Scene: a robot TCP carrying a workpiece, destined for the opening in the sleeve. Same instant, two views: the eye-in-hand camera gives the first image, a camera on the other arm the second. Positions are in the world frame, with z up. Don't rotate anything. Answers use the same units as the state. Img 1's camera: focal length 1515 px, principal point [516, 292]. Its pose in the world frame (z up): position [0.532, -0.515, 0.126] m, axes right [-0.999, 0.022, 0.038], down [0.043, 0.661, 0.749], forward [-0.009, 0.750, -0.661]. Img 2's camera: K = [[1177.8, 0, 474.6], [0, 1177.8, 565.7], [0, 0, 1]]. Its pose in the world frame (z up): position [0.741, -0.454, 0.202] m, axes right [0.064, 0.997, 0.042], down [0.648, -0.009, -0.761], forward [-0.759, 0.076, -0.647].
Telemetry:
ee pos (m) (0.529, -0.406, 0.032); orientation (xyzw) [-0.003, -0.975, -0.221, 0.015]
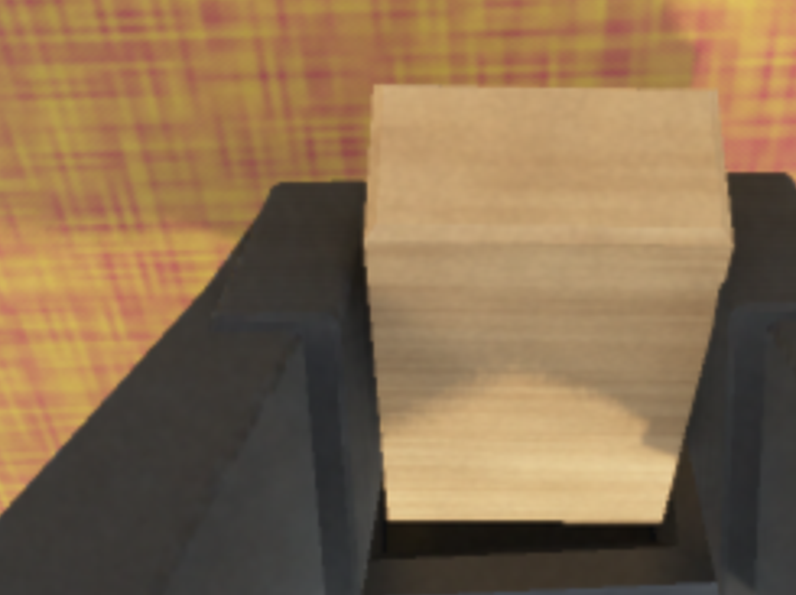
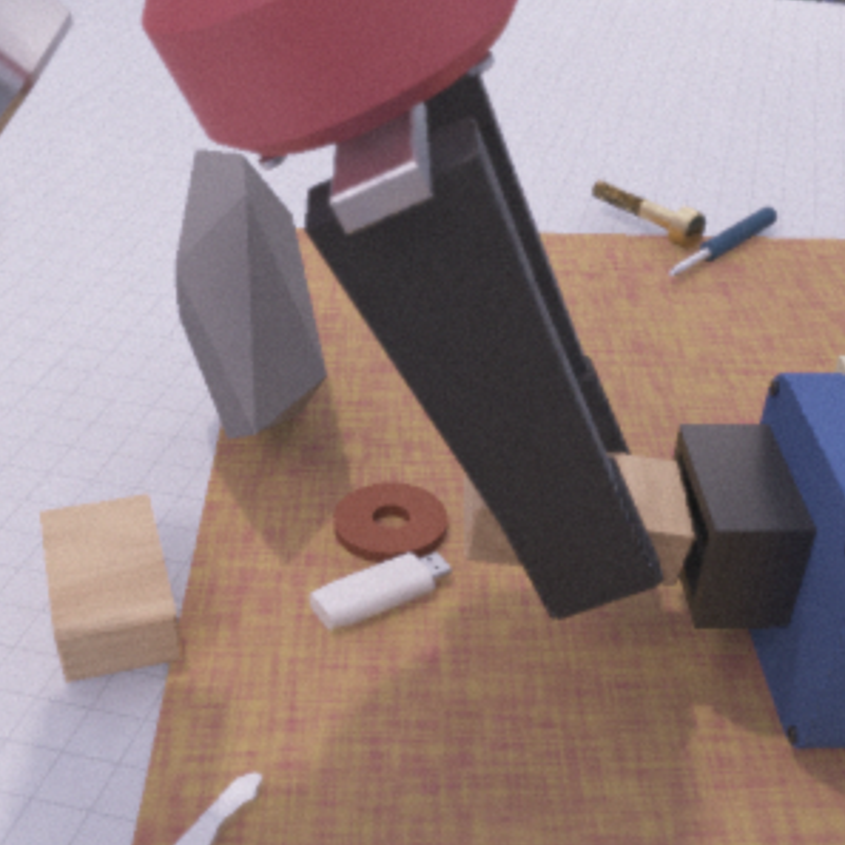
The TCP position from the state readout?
(0.529, -0.406, 0.032)
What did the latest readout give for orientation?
[-0.003, -0.975, -0.221, 0.015]
